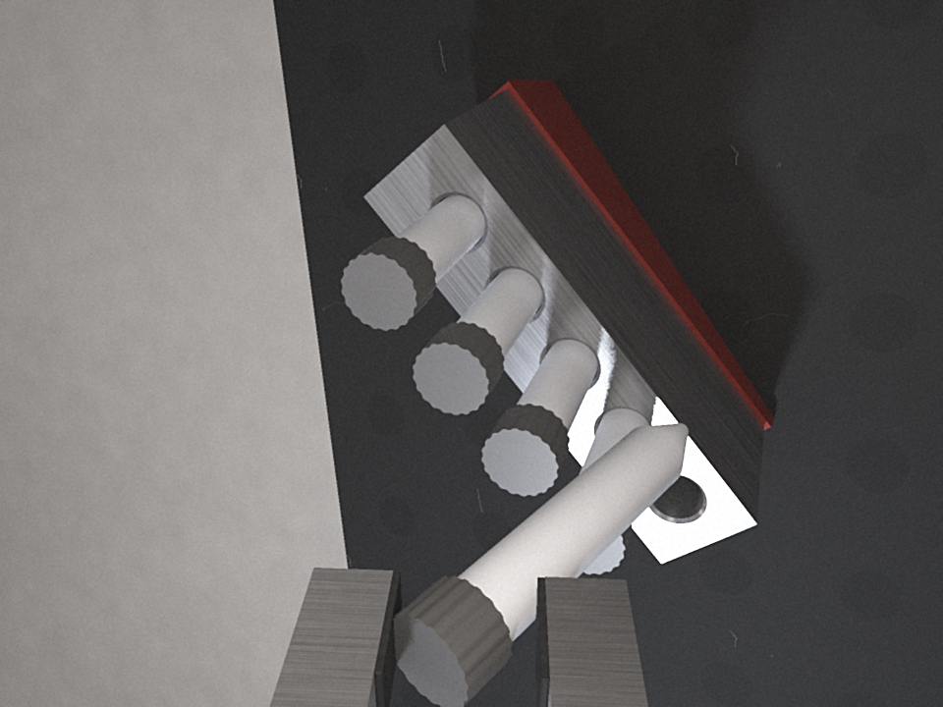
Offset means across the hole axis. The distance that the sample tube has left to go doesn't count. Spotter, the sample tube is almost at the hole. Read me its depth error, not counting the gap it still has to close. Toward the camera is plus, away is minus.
+39.6 mm

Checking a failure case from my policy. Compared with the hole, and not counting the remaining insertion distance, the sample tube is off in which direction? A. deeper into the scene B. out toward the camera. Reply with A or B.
B

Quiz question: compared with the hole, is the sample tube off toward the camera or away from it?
Toward it

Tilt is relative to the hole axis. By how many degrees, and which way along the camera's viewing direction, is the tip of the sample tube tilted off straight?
2.6° toward the camera

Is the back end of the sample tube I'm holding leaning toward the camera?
No.

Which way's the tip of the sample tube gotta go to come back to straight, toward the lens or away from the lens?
Away

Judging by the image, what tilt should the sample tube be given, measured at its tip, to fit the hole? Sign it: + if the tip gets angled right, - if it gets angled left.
-20.5°
